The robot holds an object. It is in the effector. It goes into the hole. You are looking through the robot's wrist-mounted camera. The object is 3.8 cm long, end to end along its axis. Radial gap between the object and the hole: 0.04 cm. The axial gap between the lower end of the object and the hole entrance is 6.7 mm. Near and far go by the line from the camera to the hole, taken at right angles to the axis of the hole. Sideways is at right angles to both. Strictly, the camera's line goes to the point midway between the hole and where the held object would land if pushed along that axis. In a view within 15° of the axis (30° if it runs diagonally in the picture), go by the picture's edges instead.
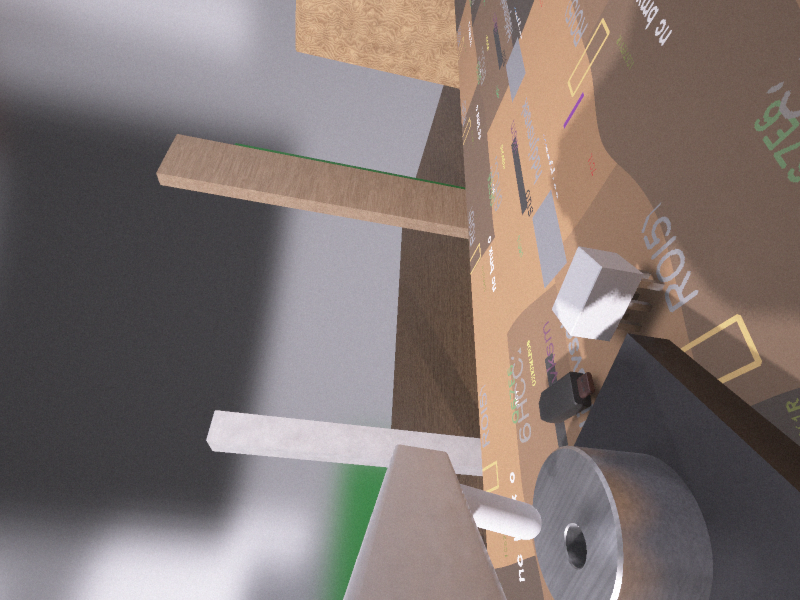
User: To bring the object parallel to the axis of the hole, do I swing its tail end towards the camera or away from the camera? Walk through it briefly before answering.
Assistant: Tip at (538, 524)
10 mm back along its center line: (504, 515)
If it were straight, that would be at (501, 521)
The difference has a component of 2.1 px towards the camera
At about 1.6 px/mm, that's 2.1 / 1.6 = 1.3 mm
Its tail end leans asin(1.3 / 10) = 7° that way, so its tip points away from the camera
So: Away
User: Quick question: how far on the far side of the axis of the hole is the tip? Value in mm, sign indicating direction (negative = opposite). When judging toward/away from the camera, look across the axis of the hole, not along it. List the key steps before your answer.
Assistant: Tip at (538, 524), hole at (574, 545)
Gap along the axis ≈ 6.7 mm
Pushed straight in, it lands at (562, 526)
Its miss has a component of 10.6 px away from the camera
Scale that way ≈ 2.14 px/mm
Offset = 10.6 / 2.14 = 5.0 mm
So: 5.0
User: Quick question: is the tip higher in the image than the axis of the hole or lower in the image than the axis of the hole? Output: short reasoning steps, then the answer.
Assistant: Tip at (538, 524), hole at (574, 545)
Gap along the axis ≈ 6.7 mm
Pushed straight in, it lands at (562, 526)
Its miss has a component of 18.4 px up in the image
Scale that way ≈ 4.54 px/mm
Offset = 18.4 / 4.54 = 4.1 mm
So: Higher
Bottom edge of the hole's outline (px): (577, 567)
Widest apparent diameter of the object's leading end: 17 px
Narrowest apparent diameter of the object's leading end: 9 px
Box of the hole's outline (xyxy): [564, 524, 585, 567]
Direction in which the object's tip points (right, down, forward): [0.92, 0.34, 0.18]
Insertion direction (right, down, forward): [0.98, 0.15, 0.15]
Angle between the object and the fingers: 82°
